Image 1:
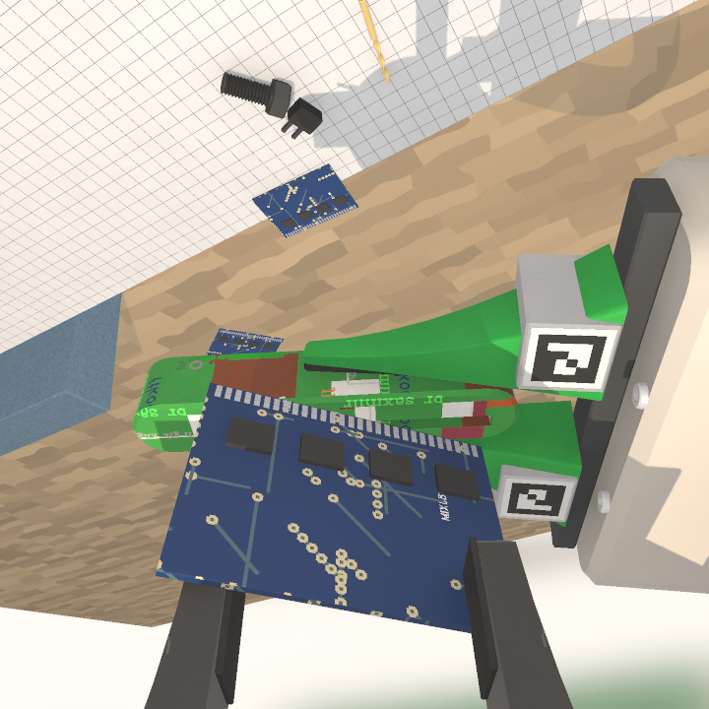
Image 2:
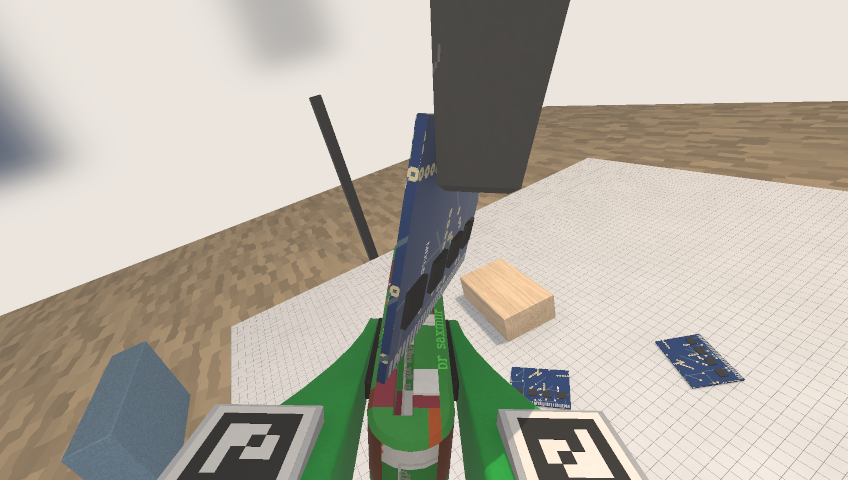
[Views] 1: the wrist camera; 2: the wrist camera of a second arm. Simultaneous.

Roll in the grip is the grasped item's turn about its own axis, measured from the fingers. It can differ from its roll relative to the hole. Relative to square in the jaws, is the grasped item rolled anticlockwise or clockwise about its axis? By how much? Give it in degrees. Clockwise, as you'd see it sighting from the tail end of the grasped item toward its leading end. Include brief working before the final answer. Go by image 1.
Across its leading end, its midline runs from [214, 385] to [475, 447]
Square in the fingers, that would run from [213, 419] to [486, 416]
So it's rolled about 18° clockwise
So: Clockwise, 18°
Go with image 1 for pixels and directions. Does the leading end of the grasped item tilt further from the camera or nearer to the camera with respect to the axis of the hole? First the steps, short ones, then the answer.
Leading end at [349, 417]
30 mm back along its center line: [349, 529]
If it were straight, that would be at [351, 542]
The difference has a component of 12.1 px nearer to the camera
At about 3.11 px/mm, that's 12.1 / 3.11 = 3.9 mm
Its tail end leans asin(3.9 / 30) = 7° that way, so its leading end points further from the camera
So: Further
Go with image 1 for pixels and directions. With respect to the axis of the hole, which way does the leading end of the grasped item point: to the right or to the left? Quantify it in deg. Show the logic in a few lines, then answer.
Leading end at [349, 417]
30 mm back along its center line: [349, 529]
If it were straight, that would be at [351, 542]
The difference has a component of 1.6 px to the left
At about 5.63 px/mm, that's 1.6 / 5.63 = 0.3 mm
Its tail end leans asin(0.3 / 30) = 1° that way, so its leading end points to the right
So: Right, 1°
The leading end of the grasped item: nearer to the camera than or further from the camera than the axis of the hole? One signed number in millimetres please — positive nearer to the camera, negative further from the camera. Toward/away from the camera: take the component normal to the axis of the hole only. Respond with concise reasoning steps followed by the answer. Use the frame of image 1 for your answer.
Image 1: leading end at [349, 417], hole at [351, 427]
Image 2: leading end at [433, 303], hole at [408, 311]
Let g be the gap along the axis, d the offset away from image 1's camera, and s the offset to the right in image 1
s ≈ -0.4 mm
In image 1 it looks -2.1 mm out along the axis: 0.75 g + 0.66 d = -2.1
In image 2 it looks 6.2 mm across the axis (right is positive): -1.0 d - 0.07 s = 6.2
Solving: g = 2.6 mm, d = -6.2 mm
So: +6.2
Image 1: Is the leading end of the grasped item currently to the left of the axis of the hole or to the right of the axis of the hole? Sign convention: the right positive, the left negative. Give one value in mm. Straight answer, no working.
-0.4
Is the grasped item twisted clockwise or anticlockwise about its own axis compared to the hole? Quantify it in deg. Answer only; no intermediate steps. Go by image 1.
Clockwise, 21°
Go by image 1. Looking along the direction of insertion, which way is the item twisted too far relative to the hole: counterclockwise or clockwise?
clockwise
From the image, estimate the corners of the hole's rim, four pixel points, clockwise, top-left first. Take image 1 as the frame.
[212, 429], [492, 416], [490, 426], [214, 439]
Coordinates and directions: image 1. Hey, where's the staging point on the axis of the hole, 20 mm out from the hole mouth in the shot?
[352, 503]
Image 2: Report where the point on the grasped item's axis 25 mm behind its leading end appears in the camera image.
[452, 210]
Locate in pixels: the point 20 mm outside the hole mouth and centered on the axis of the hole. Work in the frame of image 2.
[410, 240]
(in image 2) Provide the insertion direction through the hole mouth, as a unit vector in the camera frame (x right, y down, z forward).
[-0.04, 0.92, 0.39]
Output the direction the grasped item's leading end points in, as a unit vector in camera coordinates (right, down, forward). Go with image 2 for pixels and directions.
[-0.17, 0.91, 0.38]
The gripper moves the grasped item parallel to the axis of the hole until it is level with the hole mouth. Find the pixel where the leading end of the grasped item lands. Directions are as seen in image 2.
[432, 312]
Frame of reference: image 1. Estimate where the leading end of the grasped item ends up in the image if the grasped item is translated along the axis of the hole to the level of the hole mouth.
[349, 408]
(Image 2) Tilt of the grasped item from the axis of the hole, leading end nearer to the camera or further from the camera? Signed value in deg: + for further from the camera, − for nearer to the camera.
0
